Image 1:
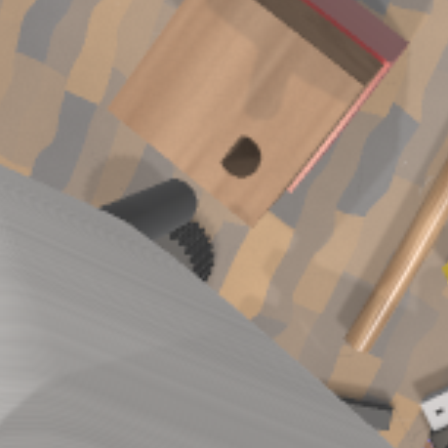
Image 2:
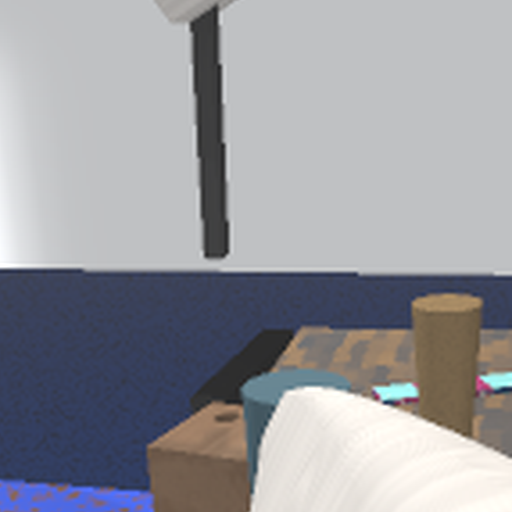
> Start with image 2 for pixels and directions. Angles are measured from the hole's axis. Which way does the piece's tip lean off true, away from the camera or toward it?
Away
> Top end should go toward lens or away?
away
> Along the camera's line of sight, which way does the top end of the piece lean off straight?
Toward the camera
